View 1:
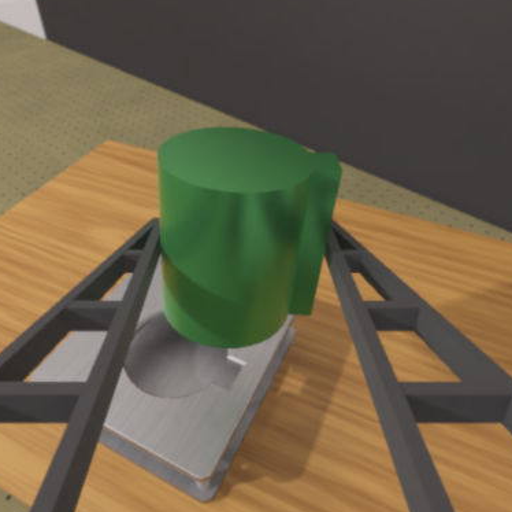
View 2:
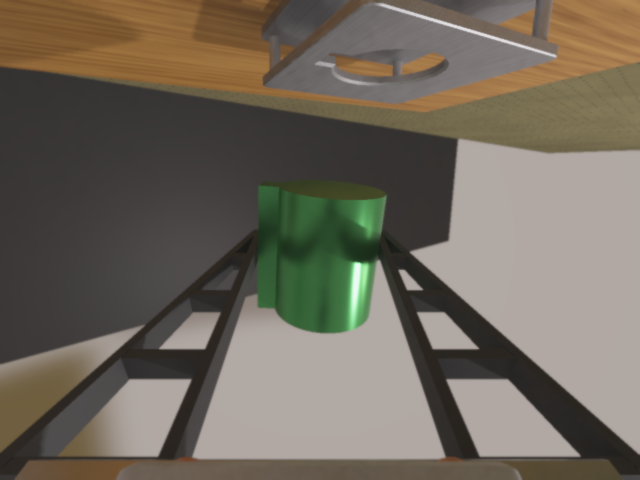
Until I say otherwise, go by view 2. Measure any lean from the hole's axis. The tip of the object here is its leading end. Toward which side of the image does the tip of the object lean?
Right
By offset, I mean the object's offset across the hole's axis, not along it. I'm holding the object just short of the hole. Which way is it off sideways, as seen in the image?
Left.
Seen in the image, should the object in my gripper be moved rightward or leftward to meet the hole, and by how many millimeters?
Rightward, 20.2 mm
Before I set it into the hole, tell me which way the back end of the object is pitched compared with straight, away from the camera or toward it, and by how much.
Away from the camera by 6°
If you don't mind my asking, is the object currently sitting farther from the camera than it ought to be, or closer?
closer
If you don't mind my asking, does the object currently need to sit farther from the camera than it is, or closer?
farther
